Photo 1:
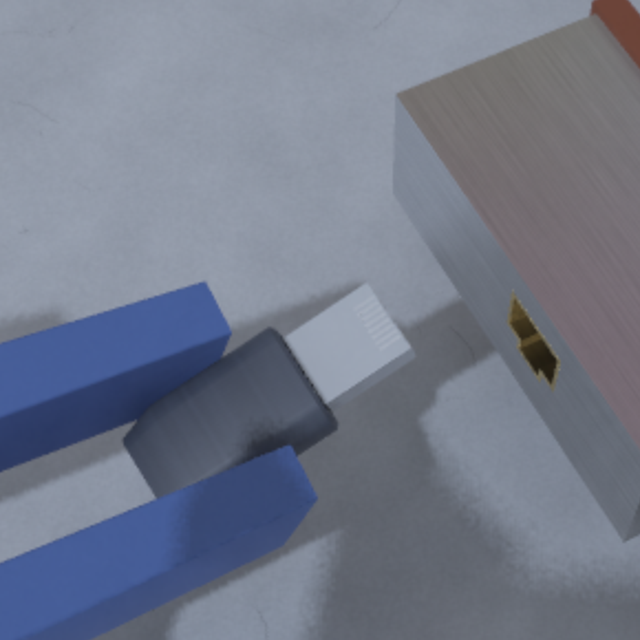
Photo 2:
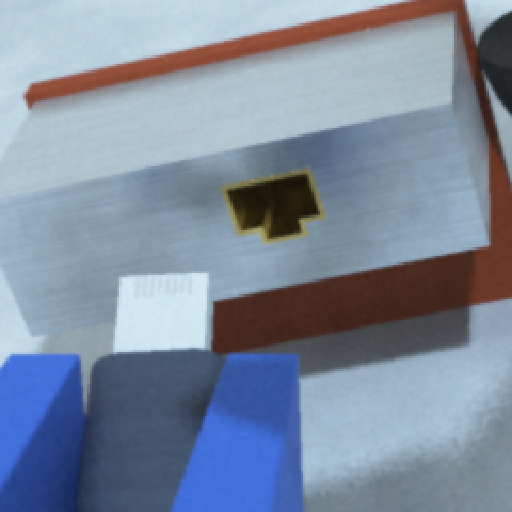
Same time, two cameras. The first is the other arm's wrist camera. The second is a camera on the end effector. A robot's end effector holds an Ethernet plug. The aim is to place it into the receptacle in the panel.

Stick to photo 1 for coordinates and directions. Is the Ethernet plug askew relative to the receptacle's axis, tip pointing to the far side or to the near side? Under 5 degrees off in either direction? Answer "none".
Near side
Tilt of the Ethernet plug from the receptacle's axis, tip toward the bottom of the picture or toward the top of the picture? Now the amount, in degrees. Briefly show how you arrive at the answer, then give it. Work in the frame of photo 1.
Tip at (392, 319)
30 mm back along its center line: (221, 432)
If it were straight, that would be at (204, 402)
The difference has a component of 33.5 px toward the bottom of the picture
At about 7.01 px/mm, that's 33.5 / 7.01 = 4.8 mm
Its rear end leans asin(4.8 / 30) = 9° that way, so its tip points toward the top of the picture
Answer: Up, 9 degrees
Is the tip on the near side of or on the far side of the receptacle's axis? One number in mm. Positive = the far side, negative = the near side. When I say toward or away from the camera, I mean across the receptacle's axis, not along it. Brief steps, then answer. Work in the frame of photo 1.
Photo 1: tip at (392, 319), receptacle at (533, 341)
Photo 2: tip at (167, 289), receptacle at (273, 202)
Let g be the gap along the axis, d the offset away from photo 1's camera, and s the offset downward in photo 1
s ≈ -11.1 mm
In photo 1 it looks 17.1 mm out along the axis: 0.94 g + 0.35 d + 0.01 s = 17.1
In photo 2 it looks 14.9 mm out along the axis: 0.49 g + 0.87 d - 0.01 s = 14.9
Solving: g = 15.2 mm, d = 8.5 mm
Answer: 8.5
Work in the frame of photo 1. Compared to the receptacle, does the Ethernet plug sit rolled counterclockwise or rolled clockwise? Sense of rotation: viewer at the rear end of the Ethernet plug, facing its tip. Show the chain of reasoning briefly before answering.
Across its tip, its midline runs from (371, 287) to (414, 352)
Matched to the receptacle, that would run from (373, 290) to (412, 349)
So it's rolled about 13° clockwise
Answer: Clockwise
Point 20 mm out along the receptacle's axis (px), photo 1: (410, 397)
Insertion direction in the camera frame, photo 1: [0.88, -0.42, 0.23]
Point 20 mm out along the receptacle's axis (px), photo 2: (256, 274)
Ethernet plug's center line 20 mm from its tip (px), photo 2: (159, 407)
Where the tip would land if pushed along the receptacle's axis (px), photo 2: (186, 234)
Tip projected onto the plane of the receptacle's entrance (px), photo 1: (484, 279)
